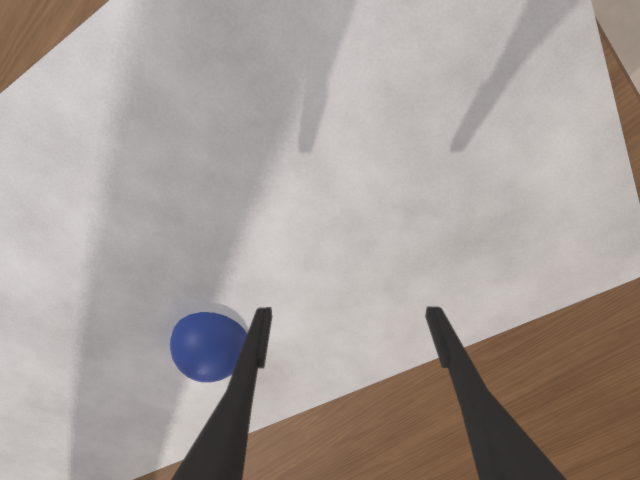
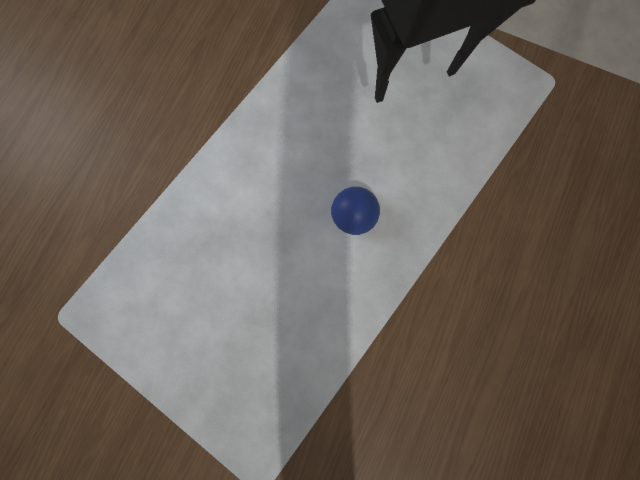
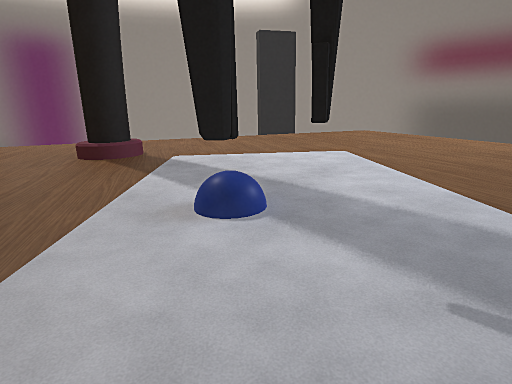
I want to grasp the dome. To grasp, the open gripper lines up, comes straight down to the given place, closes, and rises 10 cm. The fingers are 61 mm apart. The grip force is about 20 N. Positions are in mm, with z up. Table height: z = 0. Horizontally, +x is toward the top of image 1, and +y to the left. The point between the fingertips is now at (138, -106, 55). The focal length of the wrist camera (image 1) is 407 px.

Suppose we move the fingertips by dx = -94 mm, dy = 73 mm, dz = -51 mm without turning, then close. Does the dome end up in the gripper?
No

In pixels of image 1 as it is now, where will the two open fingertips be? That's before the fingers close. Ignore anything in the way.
(173, 373) and (270, 373)
